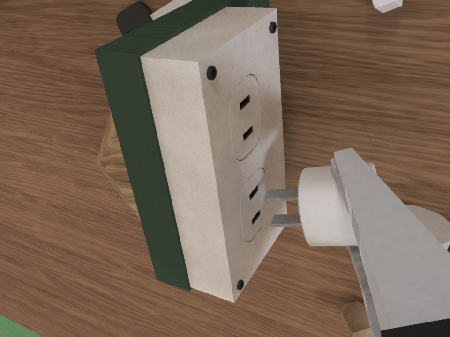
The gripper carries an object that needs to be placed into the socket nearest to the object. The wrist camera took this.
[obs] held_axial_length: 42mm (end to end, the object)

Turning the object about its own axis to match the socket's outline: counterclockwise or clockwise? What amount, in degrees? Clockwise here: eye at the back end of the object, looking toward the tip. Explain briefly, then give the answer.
Across its tip, its midline runs from (265, 194) to (272, 222)
Matched to the socket, that would run from (265, 194) to (272, 222)
So it's rolled about 0°
So: 0°

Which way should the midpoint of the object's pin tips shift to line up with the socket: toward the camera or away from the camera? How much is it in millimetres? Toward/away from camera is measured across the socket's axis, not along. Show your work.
Tip at (269, 208), socket at (255, 205)
Gap along the axis ≈ 6.3 mm
Pushed straight in, it lands at (255, 205)
Its miss has a component of 0.1 px away from the camera
Scale that way ≈ 0.95 px/mm
Offset = 0.1 / 0.95 = 0.1 mm
So: 0.1 mm toward

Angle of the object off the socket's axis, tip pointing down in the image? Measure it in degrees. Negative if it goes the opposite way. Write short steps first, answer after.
Tip at (269, 208)
20 mm back along its center line: (317, 206)
If it were straight, that would be at (315, 220)
The difference has a component of 13.7 px up in the image
At about 2.57 px/mm, that's 13.7 / 2.57 = 5.3 mm
Its back end leans asin(5.3 / 20) = 15° that way, so its tip points down in the image
So: 15
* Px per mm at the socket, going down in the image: 2.4
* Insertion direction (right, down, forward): [-0.87, -0.19, 0.46]
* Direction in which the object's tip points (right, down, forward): [-0.92, 0.07, 0.39]
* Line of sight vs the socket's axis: 67°
